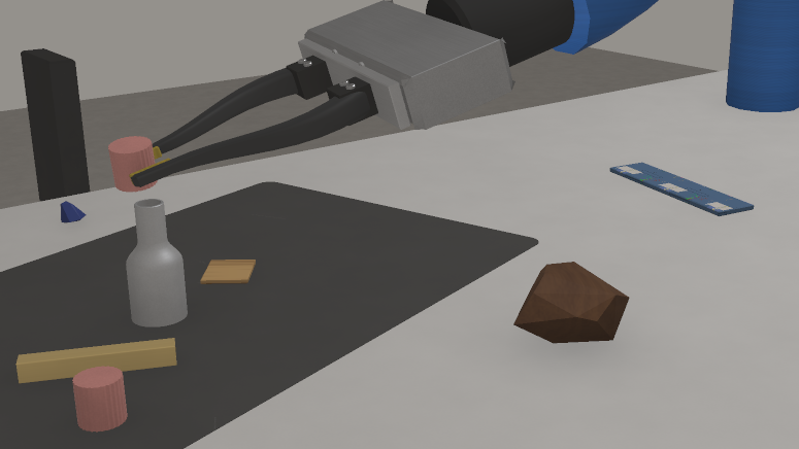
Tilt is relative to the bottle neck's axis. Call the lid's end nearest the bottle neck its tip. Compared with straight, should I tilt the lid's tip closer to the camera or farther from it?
Closer to the camera.
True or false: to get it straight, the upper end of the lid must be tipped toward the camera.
False
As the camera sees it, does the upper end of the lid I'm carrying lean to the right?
No
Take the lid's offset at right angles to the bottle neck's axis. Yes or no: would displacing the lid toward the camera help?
No
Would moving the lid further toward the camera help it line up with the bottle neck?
No
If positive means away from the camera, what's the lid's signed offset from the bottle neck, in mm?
-14.0 mm
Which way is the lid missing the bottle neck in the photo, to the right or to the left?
It's missing it to the left.
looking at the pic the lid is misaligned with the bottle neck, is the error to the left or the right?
to the left
